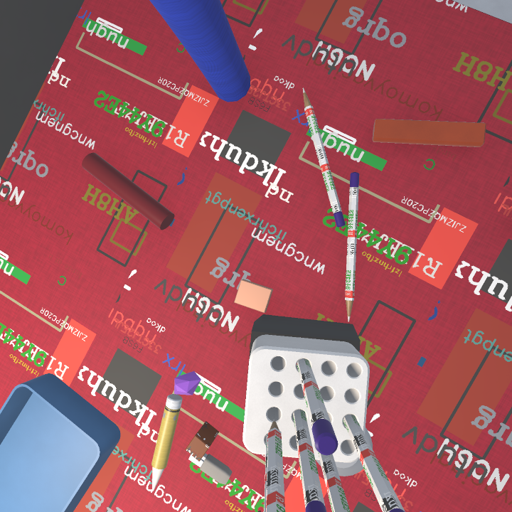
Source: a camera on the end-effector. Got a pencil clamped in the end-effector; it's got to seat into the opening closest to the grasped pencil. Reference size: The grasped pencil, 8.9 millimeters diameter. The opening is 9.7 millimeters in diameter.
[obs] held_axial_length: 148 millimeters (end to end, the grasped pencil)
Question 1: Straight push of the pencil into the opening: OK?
Yes. It's lined up and straight, so guide it straight in.

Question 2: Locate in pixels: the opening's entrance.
(274, 414)

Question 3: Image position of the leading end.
(274, 419)

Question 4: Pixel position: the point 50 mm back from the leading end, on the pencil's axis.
(274, 460)

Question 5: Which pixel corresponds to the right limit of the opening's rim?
(281, 414)

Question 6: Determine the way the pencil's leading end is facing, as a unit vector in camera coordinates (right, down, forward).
[0.02, 0.02, 1.00]

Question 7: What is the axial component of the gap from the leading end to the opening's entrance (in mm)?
9.0 mm

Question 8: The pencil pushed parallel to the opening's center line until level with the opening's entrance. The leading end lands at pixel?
(274, 414)
